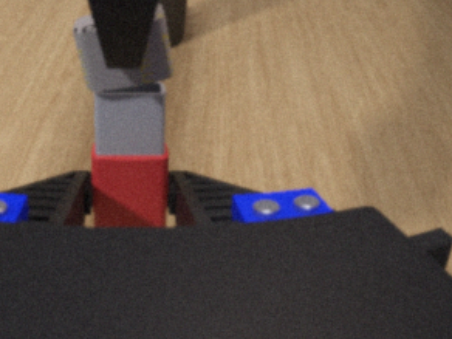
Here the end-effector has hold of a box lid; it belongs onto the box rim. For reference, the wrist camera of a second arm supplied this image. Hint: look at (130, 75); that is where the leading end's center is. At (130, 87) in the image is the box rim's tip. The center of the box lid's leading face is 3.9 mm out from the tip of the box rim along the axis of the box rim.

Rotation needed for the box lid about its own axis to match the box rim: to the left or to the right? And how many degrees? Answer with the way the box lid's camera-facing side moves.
0 degrees

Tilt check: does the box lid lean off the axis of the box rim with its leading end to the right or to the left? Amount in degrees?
Right, 11 degrees

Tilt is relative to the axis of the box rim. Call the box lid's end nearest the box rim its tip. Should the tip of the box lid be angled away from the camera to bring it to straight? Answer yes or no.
no

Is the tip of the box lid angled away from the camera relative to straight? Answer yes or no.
yes

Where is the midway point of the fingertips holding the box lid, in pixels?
(124, 53)

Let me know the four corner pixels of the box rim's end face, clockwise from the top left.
(96, 82), (163, 82), (166, 93), (93, 93)

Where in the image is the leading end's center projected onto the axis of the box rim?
(130, 73)
